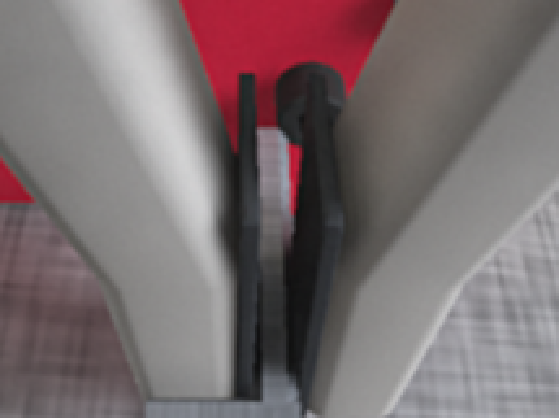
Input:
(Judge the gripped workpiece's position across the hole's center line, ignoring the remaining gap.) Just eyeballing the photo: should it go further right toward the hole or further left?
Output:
It should go further right.
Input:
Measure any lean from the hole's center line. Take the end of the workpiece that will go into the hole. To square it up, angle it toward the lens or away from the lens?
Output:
Away from the lens
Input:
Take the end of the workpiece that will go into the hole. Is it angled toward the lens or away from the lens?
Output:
Toward the lens
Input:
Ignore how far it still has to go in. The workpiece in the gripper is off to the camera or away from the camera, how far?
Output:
To the camera, 1.0 mm.
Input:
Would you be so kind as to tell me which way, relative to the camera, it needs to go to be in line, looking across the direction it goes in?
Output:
Away from the camera
